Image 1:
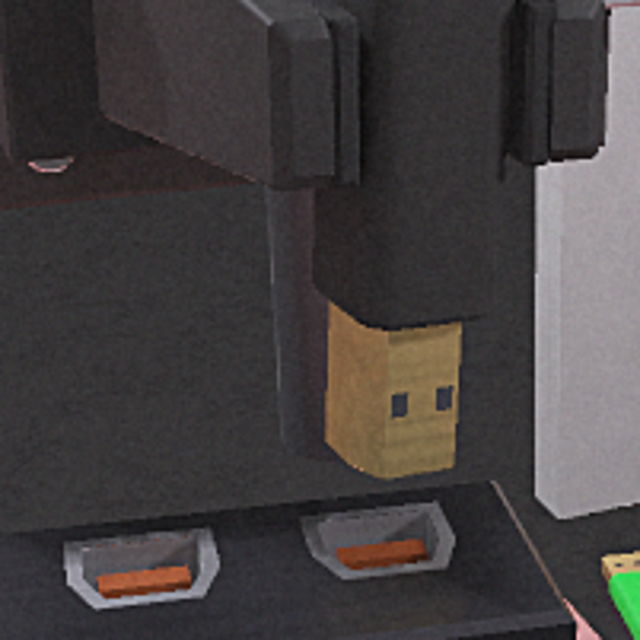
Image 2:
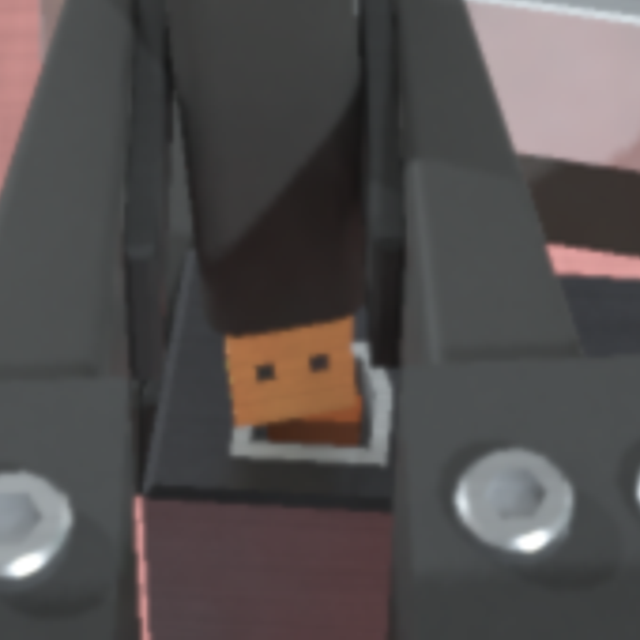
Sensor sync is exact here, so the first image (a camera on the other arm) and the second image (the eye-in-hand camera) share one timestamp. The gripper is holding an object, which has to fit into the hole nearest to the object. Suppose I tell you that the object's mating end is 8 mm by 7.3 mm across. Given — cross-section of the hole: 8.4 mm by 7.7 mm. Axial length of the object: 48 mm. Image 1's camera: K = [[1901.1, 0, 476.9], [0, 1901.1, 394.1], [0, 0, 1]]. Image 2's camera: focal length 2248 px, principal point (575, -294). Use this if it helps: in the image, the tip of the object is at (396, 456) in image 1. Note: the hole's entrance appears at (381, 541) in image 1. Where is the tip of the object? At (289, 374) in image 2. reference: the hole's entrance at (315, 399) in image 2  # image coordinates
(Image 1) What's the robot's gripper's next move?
Swing the object's tail end 3 deg to the left and 2 deg nearer to the camera, pivoting on its tip. Turn it 14 deg clockwise, as seen from its tail end. Move the object 1 mm to the left and 3 mm nearer to the camera. Then slide it straight in.
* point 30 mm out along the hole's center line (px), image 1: (375, 142)
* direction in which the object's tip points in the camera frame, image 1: [-0.05, 0.93, 0.38]
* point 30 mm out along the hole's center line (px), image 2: (322, 102)
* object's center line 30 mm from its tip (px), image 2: (264, 70)
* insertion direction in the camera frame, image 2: [-0.08, 0.80, 0.59]
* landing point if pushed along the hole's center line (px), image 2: (288, 424)
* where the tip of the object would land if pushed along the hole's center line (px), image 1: (397, 524)
